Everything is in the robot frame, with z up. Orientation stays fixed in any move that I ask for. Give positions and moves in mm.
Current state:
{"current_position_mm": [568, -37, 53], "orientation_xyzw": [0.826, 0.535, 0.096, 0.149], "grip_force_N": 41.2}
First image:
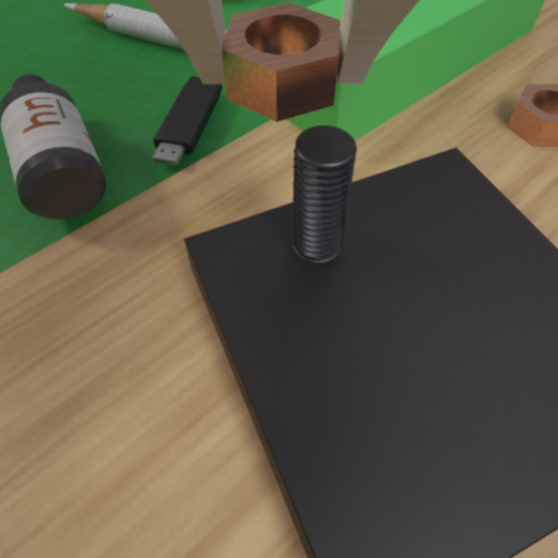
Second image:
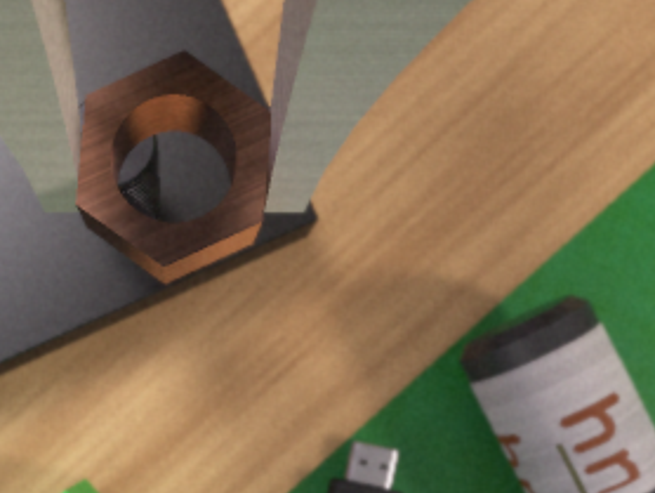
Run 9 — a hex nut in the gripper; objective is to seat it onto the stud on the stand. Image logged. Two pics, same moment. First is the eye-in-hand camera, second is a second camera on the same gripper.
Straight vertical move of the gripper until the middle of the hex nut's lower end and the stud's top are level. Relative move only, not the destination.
[0, 0, -7]
